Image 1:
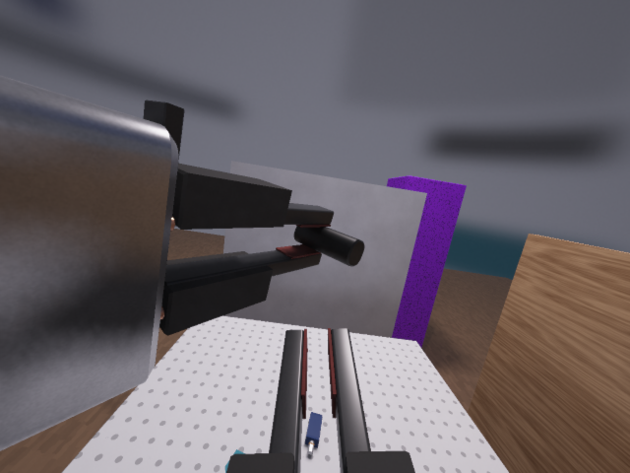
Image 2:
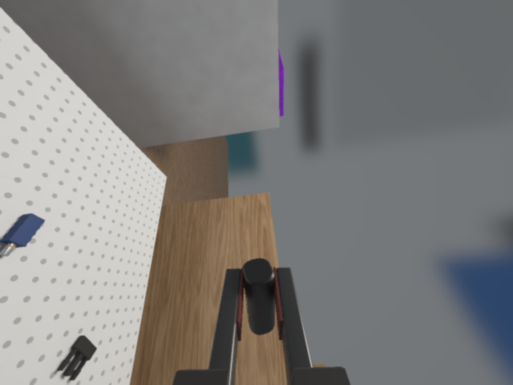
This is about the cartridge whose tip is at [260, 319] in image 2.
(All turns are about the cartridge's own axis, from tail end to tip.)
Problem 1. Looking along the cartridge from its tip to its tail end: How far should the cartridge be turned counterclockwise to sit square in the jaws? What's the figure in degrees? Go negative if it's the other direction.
15
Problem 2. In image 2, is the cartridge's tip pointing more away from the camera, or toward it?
away
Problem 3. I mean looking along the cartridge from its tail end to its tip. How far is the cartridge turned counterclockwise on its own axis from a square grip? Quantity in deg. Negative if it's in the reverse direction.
15
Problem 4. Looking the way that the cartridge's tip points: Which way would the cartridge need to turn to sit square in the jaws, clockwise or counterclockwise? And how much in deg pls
15° clockwise
